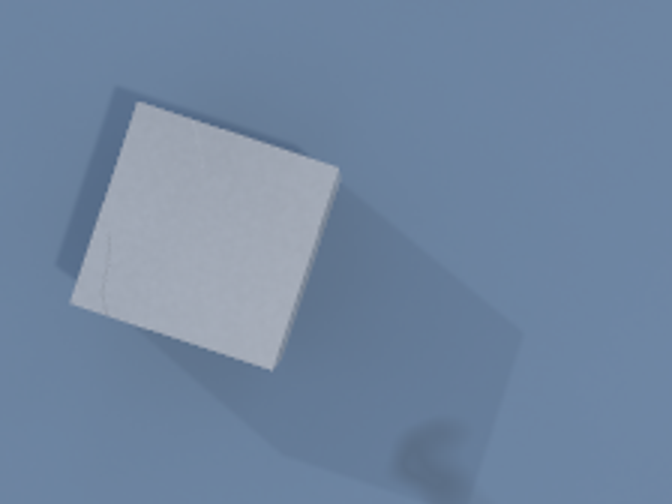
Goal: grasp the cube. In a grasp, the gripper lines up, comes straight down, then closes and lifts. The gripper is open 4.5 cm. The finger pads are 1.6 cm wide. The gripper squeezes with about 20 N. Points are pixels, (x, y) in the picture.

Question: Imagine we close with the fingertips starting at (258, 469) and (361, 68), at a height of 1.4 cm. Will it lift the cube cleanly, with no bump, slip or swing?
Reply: Yes
